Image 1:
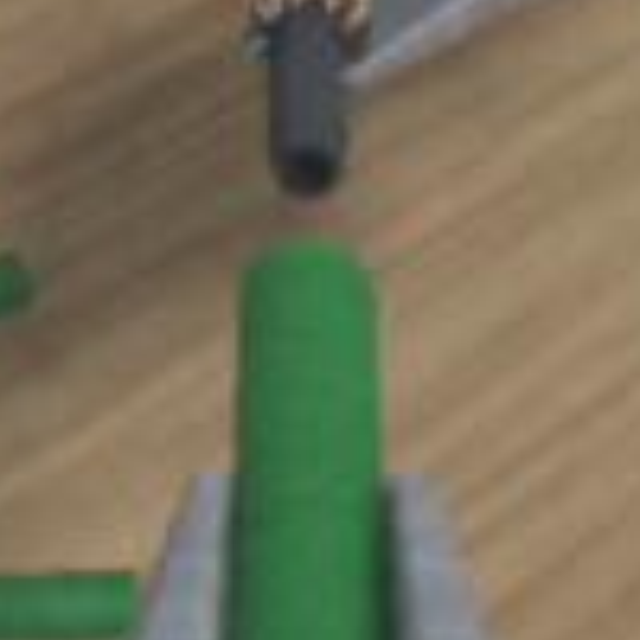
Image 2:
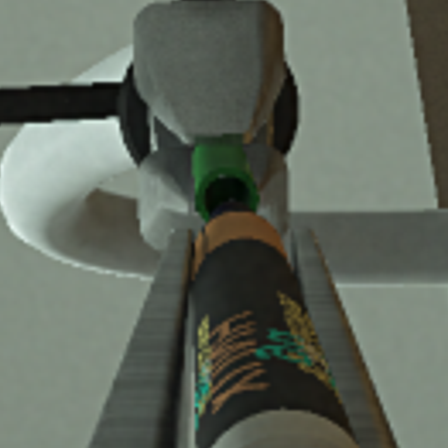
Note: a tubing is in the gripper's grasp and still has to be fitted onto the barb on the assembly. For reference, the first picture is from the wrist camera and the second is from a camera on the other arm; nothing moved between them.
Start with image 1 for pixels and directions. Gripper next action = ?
It's lined up and straight, so slide it straight on.
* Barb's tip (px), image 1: [307, 172]
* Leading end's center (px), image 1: [307, 291]
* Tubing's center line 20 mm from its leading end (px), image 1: [308, 447]
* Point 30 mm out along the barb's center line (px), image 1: [309, 379]
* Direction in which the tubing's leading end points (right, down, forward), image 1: [-0.01, -0.56, 0.83]
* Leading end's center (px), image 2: [227, 199]
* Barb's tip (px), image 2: [231, 220]
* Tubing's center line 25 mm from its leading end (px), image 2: [222, 176]
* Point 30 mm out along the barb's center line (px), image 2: [225, 189]
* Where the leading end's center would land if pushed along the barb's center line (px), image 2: [231, 219]
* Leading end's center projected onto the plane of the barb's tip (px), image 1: [306, 171]
